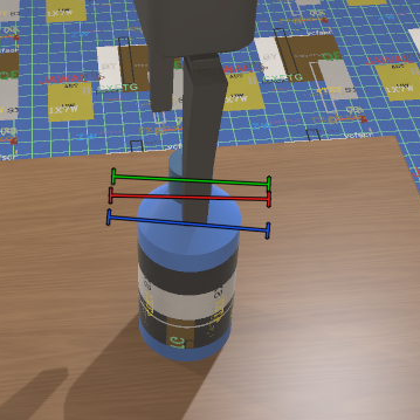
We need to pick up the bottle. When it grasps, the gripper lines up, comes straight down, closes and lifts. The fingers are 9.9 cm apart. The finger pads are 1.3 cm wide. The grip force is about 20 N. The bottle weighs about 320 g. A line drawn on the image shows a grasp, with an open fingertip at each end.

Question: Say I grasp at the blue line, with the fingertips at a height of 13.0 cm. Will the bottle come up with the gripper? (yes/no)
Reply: no
